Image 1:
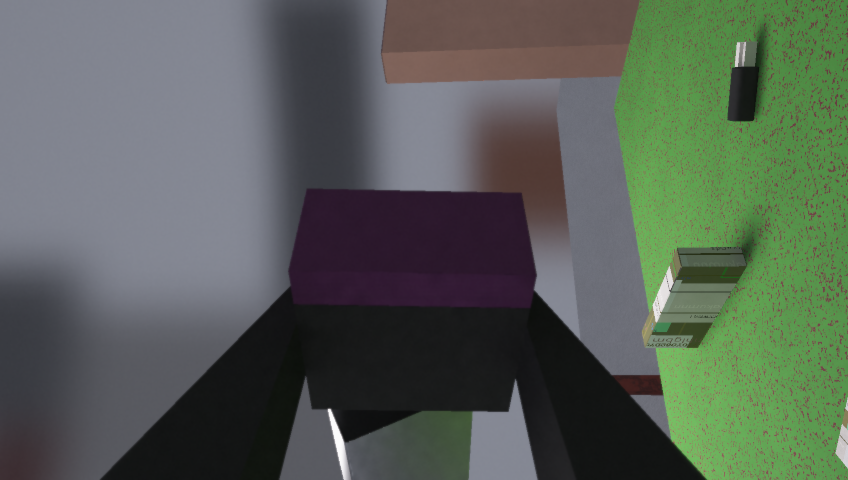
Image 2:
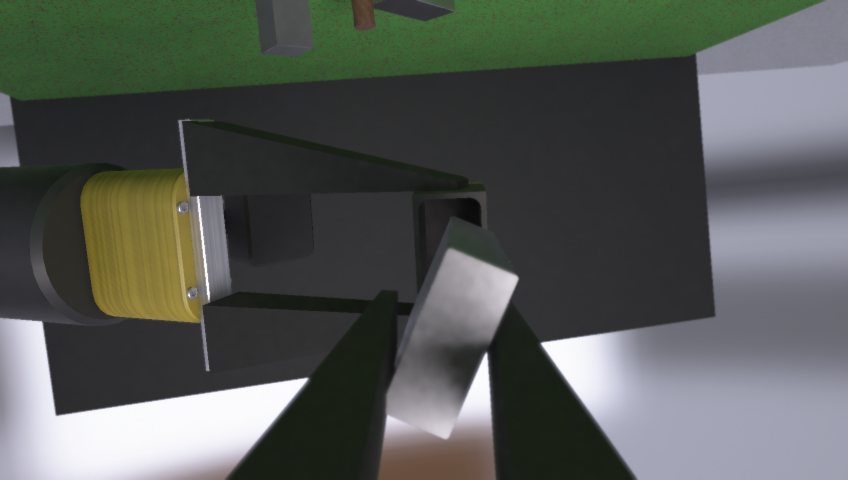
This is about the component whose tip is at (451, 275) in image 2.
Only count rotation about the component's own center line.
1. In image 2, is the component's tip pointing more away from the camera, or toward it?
away

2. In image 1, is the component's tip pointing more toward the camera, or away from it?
toward

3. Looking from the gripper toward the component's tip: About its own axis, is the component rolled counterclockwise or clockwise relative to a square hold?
clockwise
